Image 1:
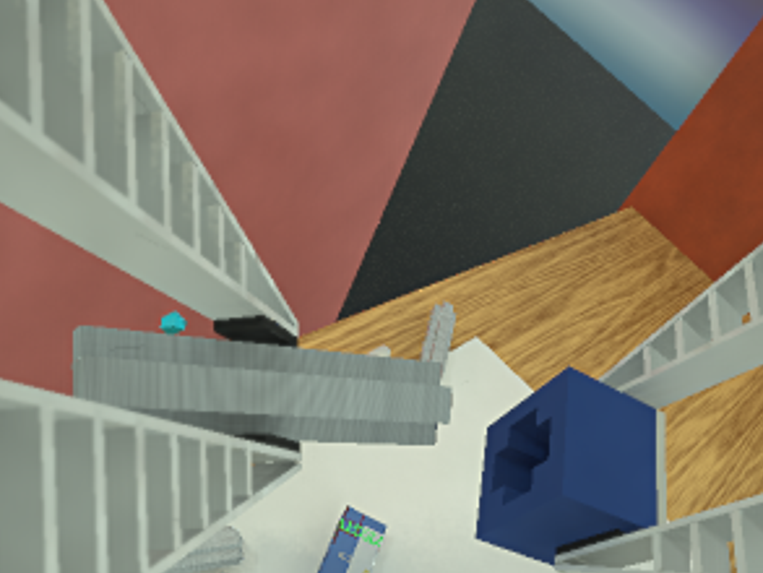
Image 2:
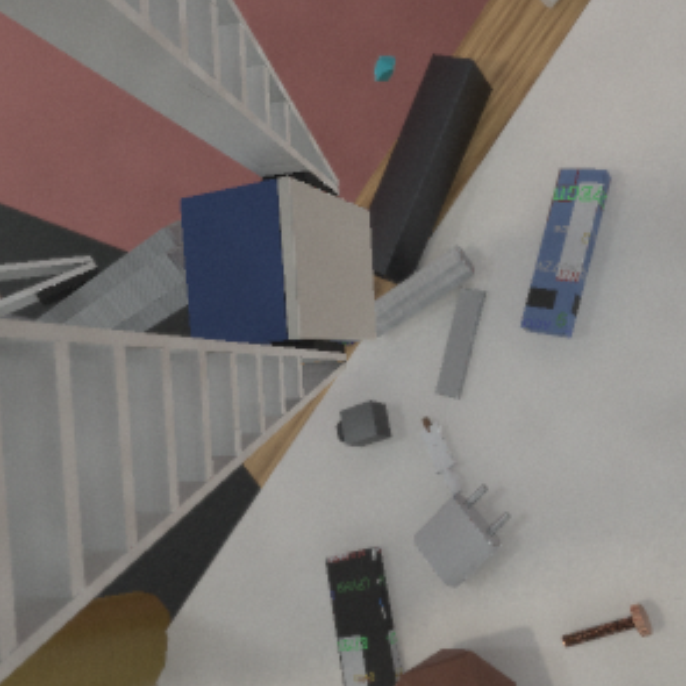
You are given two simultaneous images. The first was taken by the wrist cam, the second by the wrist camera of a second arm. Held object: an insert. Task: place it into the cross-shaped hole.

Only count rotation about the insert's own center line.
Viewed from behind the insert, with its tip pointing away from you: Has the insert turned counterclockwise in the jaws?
no
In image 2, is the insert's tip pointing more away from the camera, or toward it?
toward
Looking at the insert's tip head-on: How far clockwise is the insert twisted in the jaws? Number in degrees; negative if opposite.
-10.7
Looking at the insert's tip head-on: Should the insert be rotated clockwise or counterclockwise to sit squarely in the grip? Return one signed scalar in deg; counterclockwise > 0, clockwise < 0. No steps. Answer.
-10.7
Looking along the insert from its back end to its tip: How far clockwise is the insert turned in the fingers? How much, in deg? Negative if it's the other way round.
10.7
